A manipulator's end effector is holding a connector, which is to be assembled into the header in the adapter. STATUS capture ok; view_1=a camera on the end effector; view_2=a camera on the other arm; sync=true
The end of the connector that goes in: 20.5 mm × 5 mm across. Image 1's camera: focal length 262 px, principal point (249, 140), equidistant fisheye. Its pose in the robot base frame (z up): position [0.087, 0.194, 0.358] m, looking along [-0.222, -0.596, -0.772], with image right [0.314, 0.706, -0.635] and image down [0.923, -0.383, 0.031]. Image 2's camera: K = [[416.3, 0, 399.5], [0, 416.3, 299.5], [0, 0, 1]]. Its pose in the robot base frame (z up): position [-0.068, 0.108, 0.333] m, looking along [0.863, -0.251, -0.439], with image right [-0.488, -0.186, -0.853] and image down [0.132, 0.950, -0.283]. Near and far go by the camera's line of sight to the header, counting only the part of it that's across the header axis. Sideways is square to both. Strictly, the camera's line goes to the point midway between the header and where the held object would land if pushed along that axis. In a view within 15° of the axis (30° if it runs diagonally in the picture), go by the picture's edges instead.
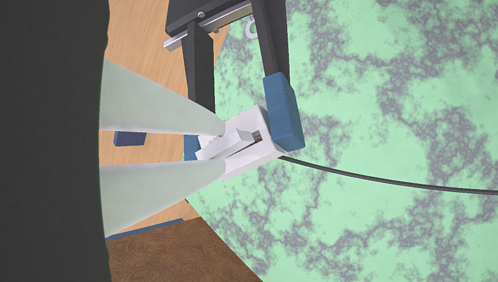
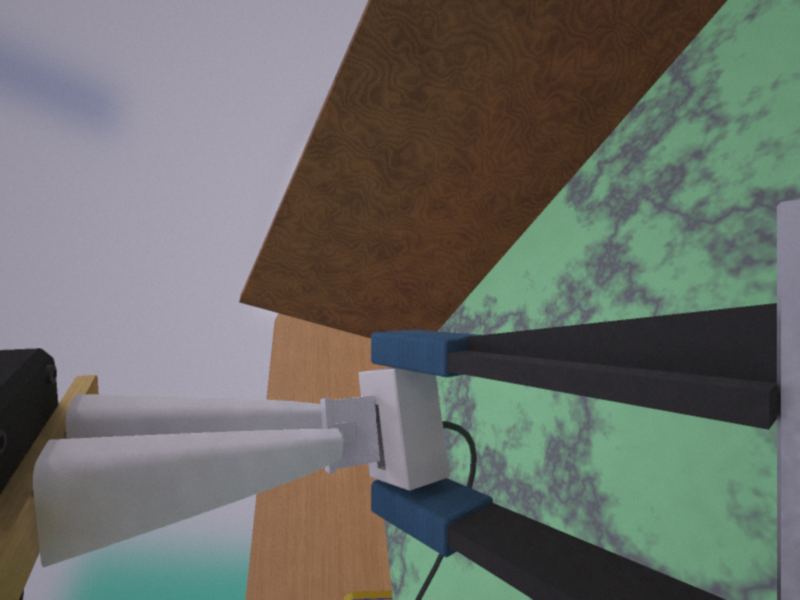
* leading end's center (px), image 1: (234, 146)
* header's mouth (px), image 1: (241, 144)
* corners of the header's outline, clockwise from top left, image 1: (221, 148), (258, 129), (262, 140), (224, 158)
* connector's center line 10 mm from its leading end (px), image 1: (224, 146)
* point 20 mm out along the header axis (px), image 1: (220, 137)
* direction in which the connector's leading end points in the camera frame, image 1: [0.39, 0.02, 0.92]
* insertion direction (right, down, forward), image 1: [0.40, 0.15, 0.91]
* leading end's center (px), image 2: (374, 427)
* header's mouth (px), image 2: (378, 436)
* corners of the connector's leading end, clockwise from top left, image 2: (369, 395), (374, 395), (380, 461), (374, 459)
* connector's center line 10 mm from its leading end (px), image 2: (345, 431)
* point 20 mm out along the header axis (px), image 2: (321, 450)
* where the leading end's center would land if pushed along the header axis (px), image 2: (377, 426)
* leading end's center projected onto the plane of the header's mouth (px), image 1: (235, 147)
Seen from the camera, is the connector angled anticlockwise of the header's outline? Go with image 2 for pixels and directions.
Yes
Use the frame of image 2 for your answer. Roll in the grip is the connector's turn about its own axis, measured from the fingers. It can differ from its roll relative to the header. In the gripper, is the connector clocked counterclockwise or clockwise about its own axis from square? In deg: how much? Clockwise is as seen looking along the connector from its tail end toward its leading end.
counterclockwise, 26°
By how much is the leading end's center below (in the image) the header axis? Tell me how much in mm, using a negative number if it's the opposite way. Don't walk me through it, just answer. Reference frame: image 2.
-3.0
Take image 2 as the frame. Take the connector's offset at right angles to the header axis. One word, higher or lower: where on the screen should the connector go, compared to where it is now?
lower
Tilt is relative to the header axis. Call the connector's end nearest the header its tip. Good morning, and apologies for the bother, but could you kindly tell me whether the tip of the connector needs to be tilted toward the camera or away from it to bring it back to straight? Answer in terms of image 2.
Away
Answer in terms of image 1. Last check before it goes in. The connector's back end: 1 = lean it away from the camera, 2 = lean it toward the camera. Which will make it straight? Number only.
1
